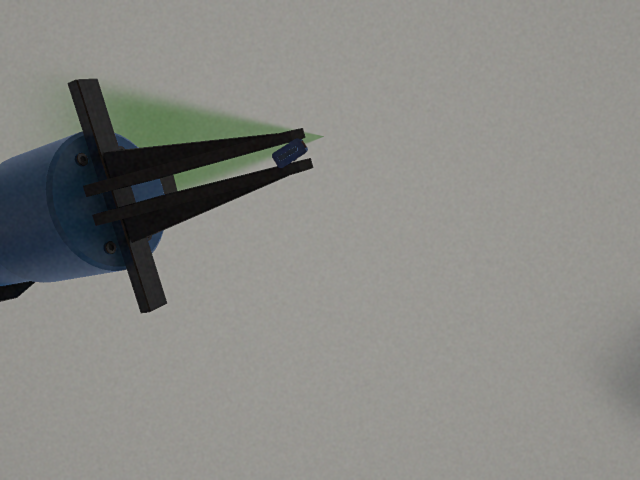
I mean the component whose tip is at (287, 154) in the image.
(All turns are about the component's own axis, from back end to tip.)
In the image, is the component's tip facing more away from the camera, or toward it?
toward

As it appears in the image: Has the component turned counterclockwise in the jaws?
yes

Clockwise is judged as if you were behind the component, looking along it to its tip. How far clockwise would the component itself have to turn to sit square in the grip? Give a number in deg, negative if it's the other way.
-17
